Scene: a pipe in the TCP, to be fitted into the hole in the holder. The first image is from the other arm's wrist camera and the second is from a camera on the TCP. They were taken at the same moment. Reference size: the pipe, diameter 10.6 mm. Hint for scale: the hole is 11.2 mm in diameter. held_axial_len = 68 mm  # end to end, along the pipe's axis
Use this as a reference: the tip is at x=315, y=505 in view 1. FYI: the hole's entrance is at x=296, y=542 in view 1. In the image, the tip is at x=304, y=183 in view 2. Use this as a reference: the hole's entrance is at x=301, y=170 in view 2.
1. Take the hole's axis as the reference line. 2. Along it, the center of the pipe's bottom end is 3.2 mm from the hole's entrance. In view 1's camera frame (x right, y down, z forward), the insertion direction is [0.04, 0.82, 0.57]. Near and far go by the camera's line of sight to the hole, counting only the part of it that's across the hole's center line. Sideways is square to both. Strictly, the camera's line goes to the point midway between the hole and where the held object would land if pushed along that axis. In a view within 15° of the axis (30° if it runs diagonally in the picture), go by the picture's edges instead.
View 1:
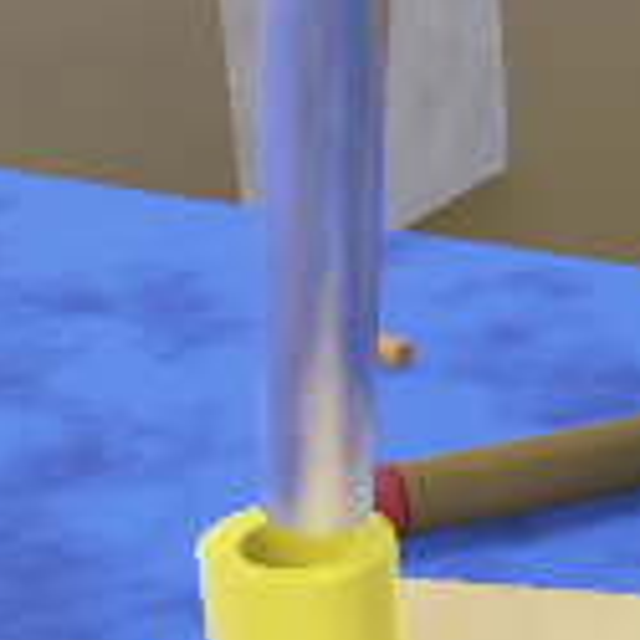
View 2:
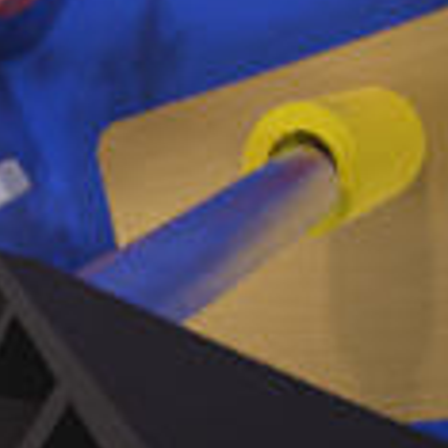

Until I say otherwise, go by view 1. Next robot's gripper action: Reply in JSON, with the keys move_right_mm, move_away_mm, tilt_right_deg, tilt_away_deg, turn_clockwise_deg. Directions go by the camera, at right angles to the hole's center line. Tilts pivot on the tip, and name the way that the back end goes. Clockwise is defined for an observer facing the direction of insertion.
{"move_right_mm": -2.2, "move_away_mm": -0.9, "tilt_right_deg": -6, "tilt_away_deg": 9, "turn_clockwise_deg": 0}
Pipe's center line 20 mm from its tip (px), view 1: x=319, y=312
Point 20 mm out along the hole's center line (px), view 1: x=274, y=338
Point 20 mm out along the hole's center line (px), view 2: x=230, y=195
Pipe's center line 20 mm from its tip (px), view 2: x=223, y=239
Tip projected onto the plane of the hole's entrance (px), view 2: x=314, y=180
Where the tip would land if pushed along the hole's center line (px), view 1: x=318, y=536
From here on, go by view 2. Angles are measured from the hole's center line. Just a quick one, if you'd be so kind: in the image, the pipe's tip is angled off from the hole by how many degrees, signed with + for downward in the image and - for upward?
-8°
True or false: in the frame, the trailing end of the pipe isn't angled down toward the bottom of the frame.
False
